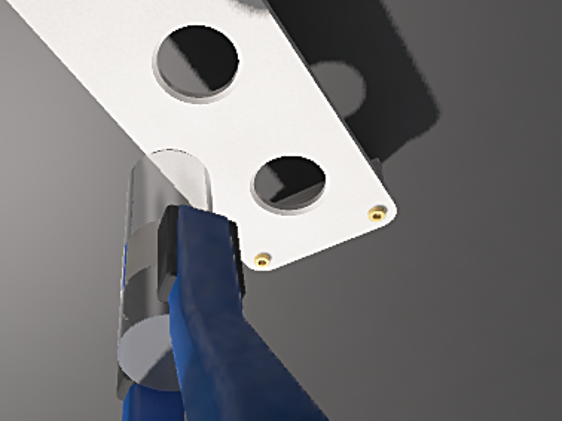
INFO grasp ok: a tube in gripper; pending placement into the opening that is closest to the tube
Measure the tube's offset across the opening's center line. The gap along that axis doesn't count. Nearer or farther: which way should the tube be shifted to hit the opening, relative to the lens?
Nearer
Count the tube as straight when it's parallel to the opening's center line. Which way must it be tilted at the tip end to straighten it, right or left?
right
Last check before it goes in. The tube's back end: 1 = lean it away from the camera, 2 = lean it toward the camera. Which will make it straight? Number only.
1
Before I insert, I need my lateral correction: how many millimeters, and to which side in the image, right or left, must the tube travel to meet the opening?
2.7 mm, right
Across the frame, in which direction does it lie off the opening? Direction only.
left
